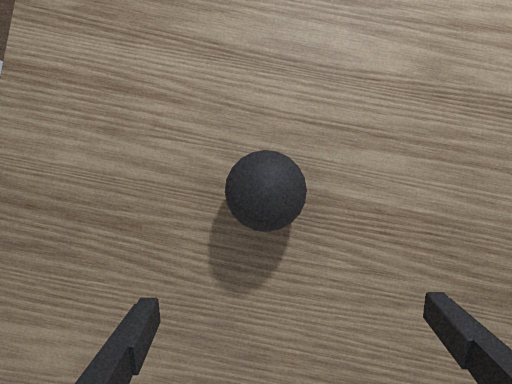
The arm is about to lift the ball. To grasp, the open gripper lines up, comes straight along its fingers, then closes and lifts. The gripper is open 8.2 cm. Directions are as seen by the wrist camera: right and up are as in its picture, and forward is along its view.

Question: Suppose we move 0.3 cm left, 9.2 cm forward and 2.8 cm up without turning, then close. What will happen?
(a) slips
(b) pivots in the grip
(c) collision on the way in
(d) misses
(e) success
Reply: d

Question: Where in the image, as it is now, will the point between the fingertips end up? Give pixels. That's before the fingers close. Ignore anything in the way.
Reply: (270, 205)

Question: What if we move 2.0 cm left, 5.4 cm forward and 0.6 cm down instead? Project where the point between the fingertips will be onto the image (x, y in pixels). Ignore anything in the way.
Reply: (235, 283)

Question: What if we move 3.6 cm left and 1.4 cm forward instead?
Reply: (185, 294)

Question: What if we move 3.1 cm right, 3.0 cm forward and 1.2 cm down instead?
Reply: (362, 313)

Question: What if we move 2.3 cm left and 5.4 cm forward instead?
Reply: (229, 269)

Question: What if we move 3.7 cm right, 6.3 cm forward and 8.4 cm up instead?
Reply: (354, 93)
